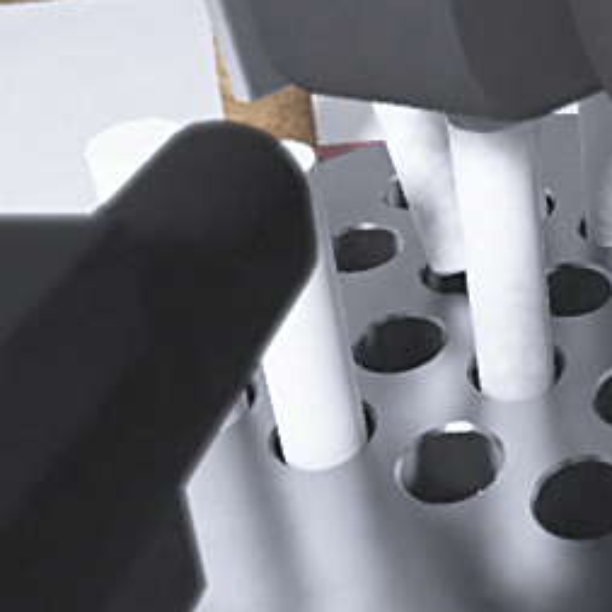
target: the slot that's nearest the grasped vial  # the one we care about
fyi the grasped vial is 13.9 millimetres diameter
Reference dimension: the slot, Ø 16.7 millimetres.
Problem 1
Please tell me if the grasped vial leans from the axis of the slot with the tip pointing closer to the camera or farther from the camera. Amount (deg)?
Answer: Closer, 18°
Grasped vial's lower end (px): [465, 260]
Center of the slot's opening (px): [463, 267]
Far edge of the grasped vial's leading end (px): [465, 251]
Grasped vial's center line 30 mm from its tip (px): [418, 127]
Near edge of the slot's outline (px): [466, 291]
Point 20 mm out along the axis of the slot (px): [452, 186]
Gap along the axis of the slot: 2.4 mm
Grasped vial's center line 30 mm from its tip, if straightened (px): [449, 136]
